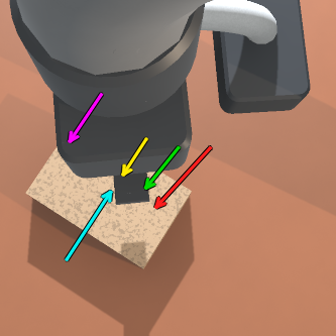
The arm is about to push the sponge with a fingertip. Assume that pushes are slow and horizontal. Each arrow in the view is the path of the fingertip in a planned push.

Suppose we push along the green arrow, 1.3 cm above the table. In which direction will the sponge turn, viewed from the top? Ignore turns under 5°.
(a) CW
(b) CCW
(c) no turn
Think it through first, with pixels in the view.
The push goes from [178, 147] to [146, 187].
In the view, it goes mostly down.
The center of mass is at [109, 194].
The push's line passes right of the center of mass.
Pushing down, right of the center of mass, turns it clockwise.
Answer: a
